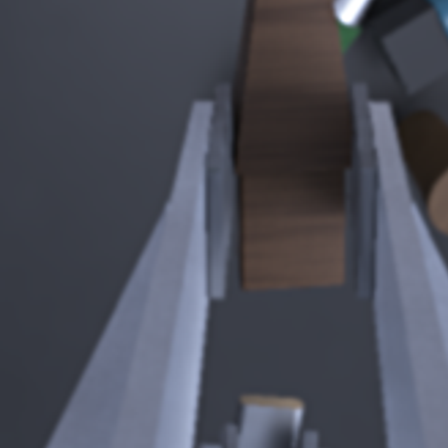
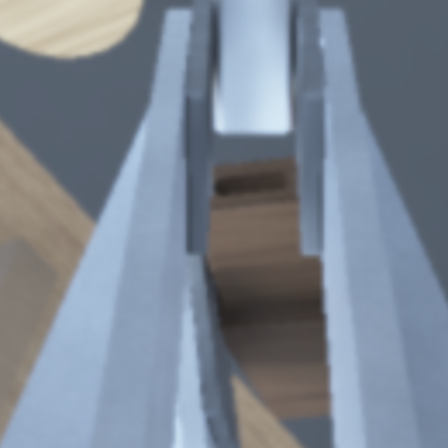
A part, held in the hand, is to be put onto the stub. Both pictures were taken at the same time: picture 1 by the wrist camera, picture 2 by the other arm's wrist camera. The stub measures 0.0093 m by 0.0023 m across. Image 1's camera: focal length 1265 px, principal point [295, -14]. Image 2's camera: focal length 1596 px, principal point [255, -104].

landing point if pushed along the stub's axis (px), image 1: [269, 378]

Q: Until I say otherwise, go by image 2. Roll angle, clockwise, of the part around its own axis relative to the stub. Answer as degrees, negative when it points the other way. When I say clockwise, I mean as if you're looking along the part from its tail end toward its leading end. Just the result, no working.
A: -1
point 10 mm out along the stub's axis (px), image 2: [253, 180]
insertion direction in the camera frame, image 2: [0.01, -0.77, -0.64]
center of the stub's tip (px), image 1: [271, 402]
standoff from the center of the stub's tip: 18 mm
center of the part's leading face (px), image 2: [251, 183]

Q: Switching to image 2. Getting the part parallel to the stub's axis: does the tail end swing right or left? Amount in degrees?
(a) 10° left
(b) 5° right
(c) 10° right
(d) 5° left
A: a

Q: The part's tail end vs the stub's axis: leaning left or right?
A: right

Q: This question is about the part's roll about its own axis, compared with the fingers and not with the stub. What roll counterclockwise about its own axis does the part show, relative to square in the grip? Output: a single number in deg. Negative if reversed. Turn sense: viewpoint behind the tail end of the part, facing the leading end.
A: 7
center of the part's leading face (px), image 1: [289, 274]
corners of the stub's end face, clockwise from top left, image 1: [239, 394], [301, 399], [303, 409], [240, 404]

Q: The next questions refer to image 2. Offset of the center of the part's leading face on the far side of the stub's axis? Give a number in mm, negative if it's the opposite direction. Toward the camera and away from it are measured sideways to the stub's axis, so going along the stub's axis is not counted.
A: 6

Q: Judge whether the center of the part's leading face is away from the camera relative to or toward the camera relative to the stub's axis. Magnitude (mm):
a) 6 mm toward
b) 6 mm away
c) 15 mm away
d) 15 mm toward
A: b
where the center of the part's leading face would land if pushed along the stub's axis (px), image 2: [251, 88]
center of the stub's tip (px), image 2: [254, 124]
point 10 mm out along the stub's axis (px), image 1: [283, 342]
